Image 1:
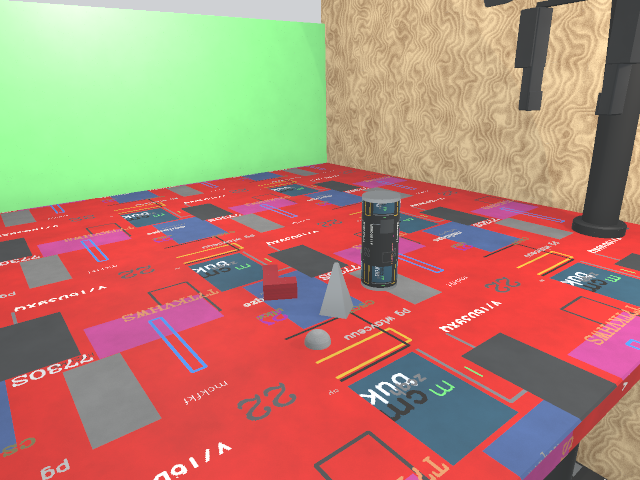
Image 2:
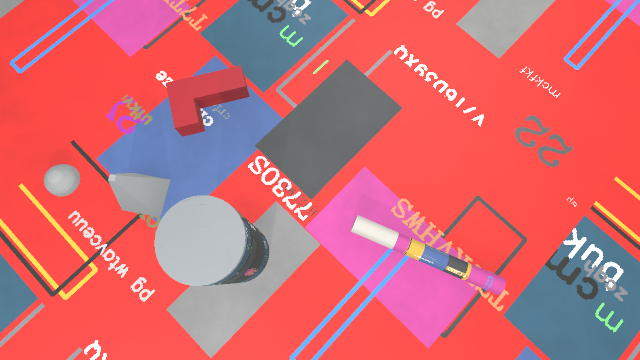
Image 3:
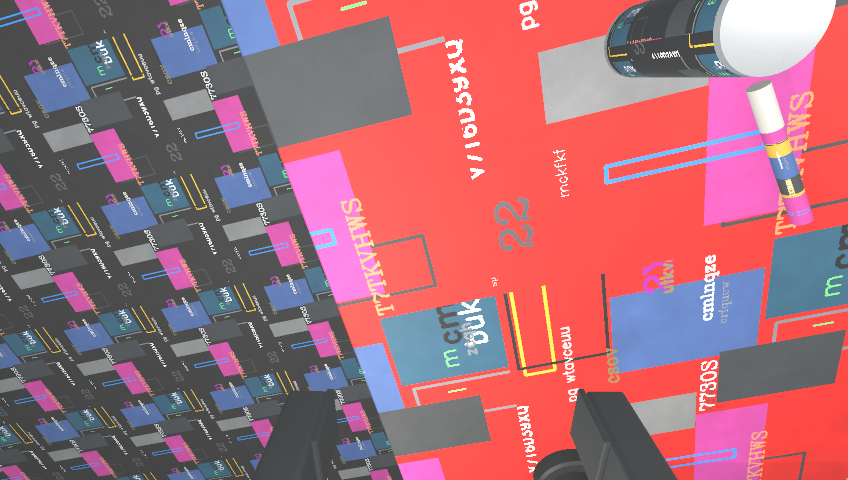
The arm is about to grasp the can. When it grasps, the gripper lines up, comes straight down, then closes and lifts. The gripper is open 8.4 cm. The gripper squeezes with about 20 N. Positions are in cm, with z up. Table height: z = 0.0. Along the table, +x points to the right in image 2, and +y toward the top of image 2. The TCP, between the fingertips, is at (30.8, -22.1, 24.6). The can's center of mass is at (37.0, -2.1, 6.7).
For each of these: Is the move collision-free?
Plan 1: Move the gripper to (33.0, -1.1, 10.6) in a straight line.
No.
